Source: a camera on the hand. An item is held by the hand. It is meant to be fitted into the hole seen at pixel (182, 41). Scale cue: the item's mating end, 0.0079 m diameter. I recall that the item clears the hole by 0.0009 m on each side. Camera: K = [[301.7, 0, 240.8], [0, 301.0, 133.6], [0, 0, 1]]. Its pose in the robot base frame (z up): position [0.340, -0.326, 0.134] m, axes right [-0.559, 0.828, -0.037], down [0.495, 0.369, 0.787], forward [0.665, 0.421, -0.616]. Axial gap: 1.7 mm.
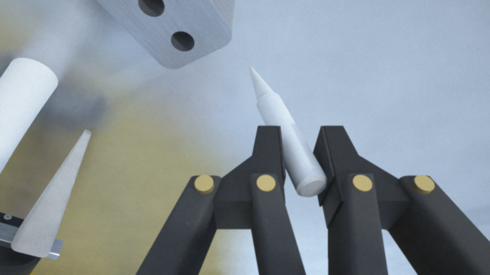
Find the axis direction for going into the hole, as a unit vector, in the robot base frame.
[0.00, 0.00, -1.00]

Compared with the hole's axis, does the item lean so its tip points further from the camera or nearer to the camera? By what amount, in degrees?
further, 12 degrees

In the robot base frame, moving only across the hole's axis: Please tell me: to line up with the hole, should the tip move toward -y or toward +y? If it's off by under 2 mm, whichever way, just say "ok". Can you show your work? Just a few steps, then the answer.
Move to the right ≈ -29.8 mm, along [-0.41, 0.91, 0.00]
Move further from the camera ≈ -6.8 mm, along [0.91, 0.41, 0.00]
y: -29.8 × 0.91 + -6.8 × 0.41 = -29.9 mm
=> -y

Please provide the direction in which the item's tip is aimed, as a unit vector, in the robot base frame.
[0.28, -0.14, -0.95]

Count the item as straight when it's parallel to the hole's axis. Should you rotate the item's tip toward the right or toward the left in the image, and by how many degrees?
Toward the right, 14°

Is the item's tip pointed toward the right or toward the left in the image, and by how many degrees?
Toward the left, 14°

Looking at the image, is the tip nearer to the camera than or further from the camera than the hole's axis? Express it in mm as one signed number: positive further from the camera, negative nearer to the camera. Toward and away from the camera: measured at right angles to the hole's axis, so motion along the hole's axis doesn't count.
6.8

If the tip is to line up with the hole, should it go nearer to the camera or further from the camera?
nearer

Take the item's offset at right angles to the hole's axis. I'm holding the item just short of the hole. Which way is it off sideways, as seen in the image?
Right.

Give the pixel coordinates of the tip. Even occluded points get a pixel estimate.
(250, 68)

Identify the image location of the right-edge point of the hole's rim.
(194, 43)

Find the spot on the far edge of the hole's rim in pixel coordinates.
(182, 51)

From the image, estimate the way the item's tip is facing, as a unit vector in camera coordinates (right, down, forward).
[-0.24, -0.66, 0.71]

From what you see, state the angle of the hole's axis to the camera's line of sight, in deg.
37 degrees

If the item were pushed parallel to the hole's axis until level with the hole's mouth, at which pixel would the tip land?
(251, 66)
